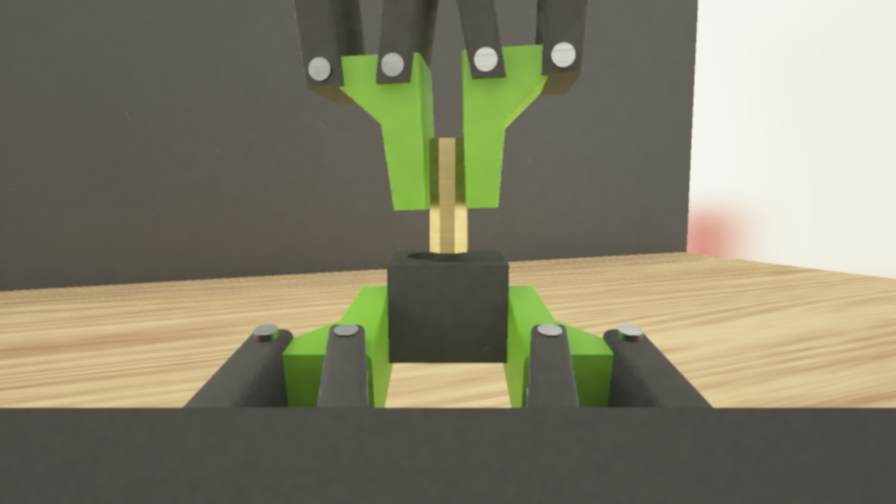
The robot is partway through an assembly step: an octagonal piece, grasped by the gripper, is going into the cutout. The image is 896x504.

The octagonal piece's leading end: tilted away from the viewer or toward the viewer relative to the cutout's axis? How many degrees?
toward, 3 degrees
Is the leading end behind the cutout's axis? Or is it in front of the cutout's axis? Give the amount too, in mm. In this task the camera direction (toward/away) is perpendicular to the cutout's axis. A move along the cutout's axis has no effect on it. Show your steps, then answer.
Leading end at [448, 251], cutout at [426, 255]
Gap along the axis ≈ 1.9 mm
Pushed straight in, it lands at [448, 259]
Its miss has a component of 3.8 px toward the viewer
Scale that way ≈ 0.79 px/mm
Offset = 3.8 / 0.79 = 4.8 mm
Final answer: in front, 4.8 mm
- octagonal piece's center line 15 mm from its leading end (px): [448, 187]
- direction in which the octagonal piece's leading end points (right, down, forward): [0.00, 0.99, 0.13]
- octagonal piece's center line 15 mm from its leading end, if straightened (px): [448, 187]
